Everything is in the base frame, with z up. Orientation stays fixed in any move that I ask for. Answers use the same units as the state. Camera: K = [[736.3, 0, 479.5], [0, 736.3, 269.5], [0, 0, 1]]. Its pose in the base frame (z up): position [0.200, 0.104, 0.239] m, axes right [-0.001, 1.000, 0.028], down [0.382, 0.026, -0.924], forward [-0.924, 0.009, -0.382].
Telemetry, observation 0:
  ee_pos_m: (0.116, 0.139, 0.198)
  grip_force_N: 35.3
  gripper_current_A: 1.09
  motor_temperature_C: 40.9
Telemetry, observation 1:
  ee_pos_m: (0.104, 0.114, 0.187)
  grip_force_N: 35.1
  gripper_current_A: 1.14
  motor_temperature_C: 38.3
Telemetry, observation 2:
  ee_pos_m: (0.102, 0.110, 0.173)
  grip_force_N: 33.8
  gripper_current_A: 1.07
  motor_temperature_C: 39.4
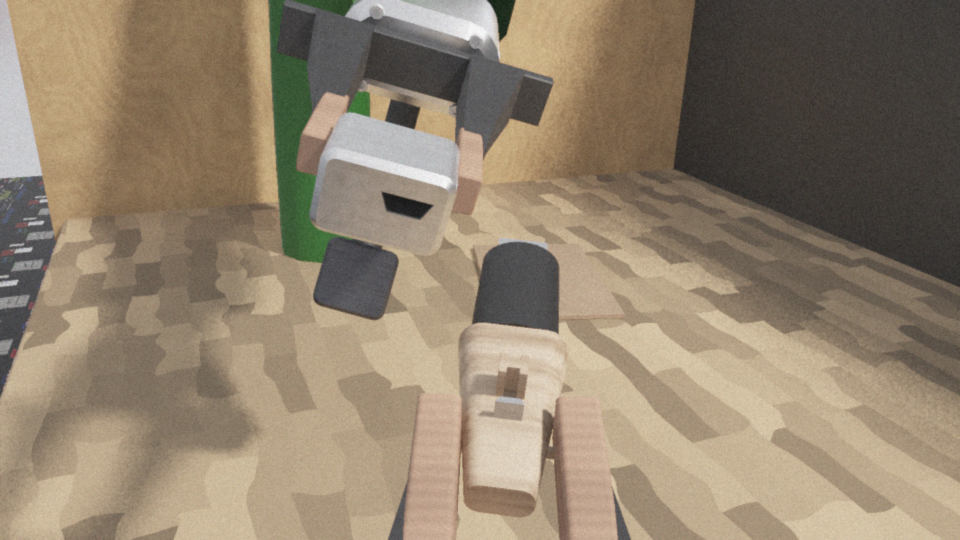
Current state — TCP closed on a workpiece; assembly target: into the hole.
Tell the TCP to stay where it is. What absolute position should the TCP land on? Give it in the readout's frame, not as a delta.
(0.102, 0.110, 0.173)
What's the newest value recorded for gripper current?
1.07 A
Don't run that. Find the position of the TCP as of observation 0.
(0.116, 0.139, 0.198)
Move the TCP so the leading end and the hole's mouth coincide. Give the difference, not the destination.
(-0.004, -0.026, 0.007)
